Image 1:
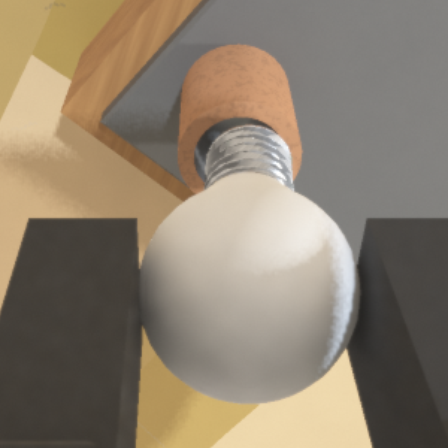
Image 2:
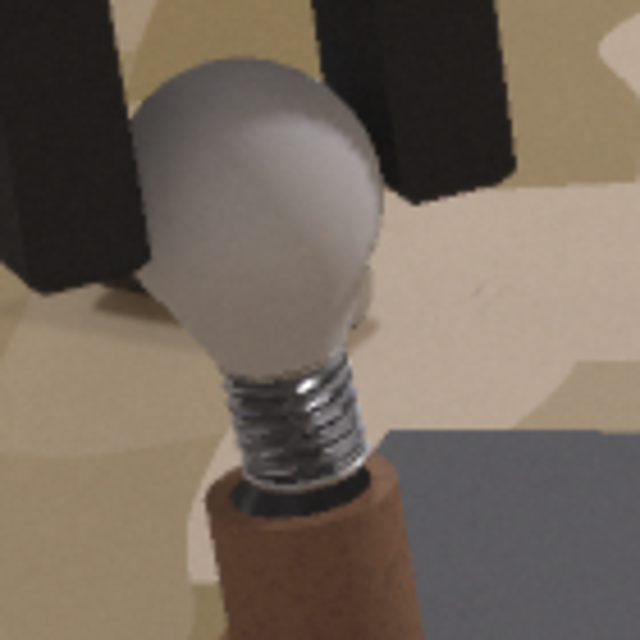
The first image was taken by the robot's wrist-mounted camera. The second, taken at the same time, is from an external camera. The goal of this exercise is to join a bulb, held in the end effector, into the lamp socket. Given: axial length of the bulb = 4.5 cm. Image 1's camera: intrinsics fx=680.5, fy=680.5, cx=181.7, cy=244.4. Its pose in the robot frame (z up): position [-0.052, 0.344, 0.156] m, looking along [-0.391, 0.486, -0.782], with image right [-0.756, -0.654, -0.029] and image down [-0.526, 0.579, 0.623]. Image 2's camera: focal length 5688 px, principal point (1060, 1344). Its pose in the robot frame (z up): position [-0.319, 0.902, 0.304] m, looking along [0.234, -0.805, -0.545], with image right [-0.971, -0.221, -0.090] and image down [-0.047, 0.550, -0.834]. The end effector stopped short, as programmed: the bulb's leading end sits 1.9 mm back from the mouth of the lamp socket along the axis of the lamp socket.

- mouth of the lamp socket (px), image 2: (300, 487)
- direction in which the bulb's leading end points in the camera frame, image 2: [0.12, 0.80, 0.58]
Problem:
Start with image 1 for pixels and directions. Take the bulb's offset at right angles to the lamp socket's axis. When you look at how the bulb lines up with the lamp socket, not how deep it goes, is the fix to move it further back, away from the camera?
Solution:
Yes
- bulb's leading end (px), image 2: (306, 465)
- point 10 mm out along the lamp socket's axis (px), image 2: (285, 400)
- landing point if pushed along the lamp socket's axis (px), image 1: (248, 154)
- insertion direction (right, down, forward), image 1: [0.03, -0.62, 0.78]
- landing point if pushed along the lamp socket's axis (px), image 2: (309, 481)
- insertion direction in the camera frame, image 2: [0.09, 0.83, 0.54]
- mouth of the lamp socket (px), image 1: (239, 158)
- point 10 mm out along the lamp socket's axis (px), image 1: (241, 192)
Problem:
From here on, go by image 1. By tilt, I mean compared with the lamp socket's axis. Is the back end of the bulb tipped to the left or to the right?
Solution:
left
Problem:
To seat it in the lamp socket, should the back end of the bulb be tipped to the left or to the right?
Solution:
right
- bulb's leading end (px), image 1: (248, 160)
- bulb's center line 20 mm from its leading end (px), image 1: (247, 238)
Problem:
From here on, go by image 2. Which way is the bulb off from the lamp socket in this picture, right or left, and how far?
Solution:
Right, 1.1 mm
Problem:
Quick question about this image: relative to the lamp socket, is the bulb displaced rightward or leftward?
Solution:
It's displaced rightward.
